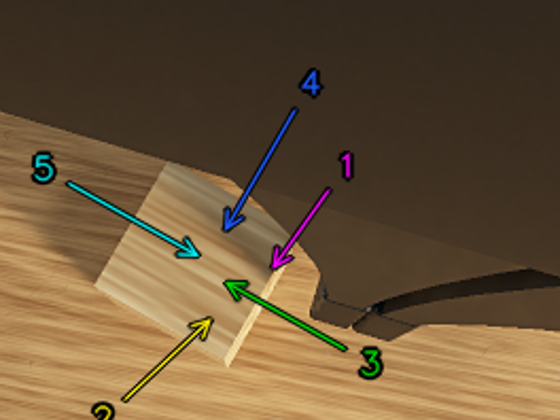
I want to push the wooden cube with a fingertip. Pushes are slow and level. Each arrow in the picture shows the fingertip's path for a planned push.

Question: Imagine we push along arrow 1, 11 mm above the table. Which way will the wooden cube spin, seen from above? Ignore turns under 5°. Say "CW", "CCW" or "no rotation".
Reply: CW
